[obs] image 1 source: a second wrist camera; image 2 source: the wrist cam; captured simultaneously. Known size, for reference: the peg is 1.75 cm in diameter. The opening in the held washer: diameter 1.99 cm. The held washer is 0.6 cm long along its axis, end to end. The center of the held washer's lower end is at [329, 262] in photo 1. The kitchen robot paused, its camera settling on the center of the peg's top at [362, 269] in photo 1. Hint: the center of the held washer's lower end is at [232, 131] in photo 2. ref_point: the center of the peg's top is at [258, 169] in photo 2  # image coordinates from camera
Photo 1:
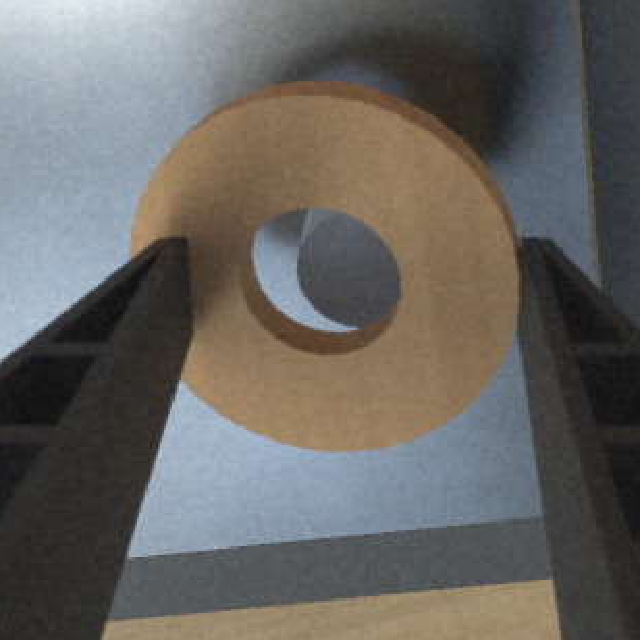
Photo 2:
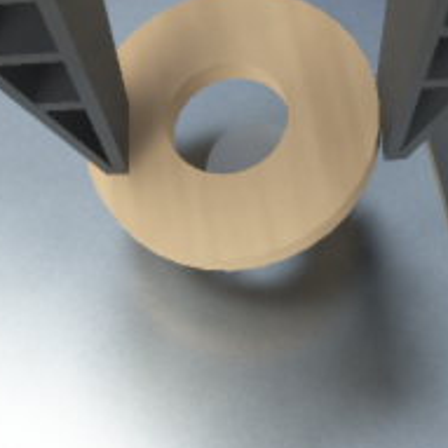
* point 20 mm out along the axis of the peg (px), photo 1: [355, 351]
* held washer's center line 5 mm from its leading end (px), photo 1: [321, 281]
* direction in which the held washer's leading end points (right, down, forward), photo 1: [0.13, -0.31, 0.94]
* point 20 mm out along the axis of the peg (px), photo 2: [255, 116]
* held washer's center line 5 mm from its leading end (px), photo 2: [227, 118]
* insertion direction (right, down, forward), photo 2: [0.11, 0.43, 0.90]
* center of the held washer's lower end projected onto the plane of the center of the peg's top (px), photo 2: [234, 147]
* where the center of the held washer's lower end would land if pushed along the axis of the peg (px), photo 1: [333, 240]
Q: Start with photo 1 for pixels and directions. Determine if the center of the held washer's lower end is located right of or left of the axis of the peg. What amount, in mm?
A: 4 mm left
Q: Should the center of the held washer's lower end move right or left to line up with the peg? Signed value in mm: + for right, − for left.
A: 4
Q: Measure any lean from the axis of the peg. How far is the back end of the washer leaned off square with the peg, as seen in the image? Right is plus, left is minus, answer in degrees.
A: -8°
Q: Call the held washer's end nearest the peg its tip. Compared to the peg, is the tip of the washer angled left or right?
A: Right.
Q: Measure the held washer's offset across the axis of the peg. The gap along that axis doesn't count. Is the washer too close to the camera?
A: Yes.
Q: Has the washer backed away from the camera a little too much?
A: No
